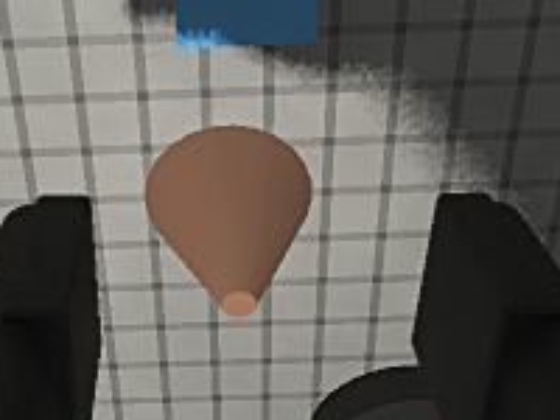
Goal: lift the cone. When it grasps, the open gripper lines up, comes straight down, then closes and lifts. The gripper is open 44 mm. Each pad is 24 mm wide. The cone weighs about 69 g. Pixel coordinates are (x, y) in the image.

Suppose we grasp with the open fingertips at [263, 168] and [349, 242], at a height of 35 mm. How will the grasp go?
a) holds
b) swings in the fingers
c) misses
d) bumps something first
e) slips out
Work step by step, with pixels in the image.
Way in: clear.
Between the pads: nothing. They close 6 mm to the side of it.
Answer: c
